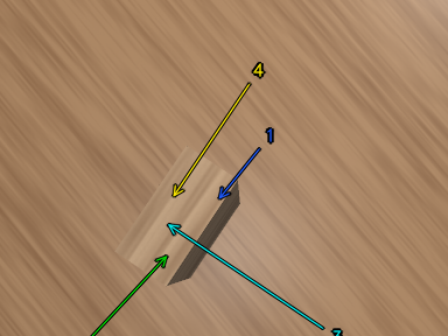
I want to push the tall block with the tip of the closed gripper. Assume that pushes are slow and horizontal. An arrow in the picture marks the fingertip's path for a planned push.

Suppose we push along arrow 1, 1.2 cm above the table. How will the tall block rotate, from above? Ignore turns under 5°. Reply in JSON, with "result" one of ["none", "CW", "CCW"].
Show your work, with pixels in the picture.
The push goes from [259, 148] to [219, 197].
In the picture, it goes mostly down.
The center of mass is at [188, 223]. Projected to the push's height, it's at [195, 227].
The push's line passes through the center of mass.
Pushing down, through the center of mass, slides it with almost no turn.
Answer: {"result": "none"}
